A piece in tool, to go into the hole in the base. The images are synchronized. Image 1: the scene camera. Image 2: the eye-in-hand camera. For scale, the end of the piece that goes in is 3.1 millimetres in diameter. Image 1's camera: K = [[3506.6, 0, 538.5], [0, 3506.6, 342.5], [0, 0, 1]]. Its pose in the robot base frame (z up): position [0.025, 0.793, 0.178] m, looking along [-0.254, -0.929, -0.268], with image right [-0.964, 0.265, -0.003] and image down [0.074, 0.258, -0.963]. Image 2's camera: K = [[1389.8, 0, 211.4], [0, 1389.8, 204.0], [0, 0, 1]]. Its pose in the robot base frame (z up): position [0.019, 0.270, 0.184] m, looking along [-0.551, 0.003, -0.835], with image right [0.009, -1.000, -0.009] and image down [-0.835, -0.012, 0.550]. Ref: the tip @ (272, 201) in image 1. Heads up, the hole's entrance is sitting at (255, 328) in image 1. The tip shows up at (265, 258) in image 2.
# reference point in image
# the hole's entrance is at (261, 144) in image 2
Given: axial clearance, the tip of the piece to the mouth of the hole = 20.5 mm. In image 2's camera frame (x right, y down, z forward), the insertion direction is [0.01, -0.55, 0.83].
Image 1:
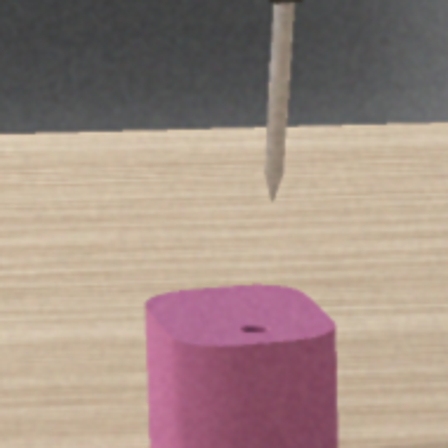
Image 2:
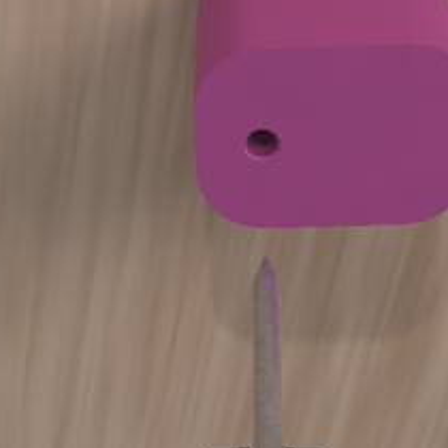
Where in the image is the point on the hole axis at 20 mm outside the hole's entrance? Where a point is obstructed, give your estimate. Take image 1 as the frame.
(252, 205)

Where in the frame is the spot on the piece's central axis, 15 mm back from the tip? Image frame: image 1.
(277, 107)

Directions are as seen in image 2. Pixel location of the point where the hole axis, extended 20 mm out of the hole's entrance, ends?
(265, 233)

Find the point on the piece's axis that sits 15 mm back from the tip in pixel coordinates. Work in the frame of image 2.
(267, 347)

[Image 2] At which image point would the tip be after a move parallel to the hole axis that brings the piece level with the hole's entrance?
(262, 166)

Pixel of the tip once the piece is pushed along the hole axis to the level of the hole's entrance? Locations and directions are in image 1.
(275, 327)

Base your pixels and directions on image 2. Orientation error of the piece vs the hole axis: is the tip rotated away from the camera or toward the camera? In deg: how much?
Toward, 5°

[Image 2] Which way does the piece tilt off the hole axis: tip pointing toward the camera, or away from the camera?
Toward

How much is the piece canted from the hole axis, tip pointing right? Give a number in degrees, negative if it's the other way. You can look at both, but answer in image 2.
1

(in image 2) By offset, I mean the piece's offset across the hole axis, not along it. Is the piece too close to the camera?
No.

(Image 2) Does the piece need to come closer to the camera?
Yes.

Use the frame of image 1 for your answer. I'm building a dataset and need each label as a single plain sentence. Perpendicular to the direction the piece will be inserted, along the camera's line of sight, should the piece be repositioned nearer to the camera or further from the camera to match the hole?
It should be repositioned nearer to the camera.

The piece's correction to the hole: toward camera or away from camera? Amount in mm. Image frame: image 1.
Toward camera, 0.7 mm.

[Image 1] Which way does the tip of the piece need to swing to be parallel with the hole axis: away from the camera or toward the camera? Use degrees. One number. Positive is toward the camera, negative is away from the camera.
0
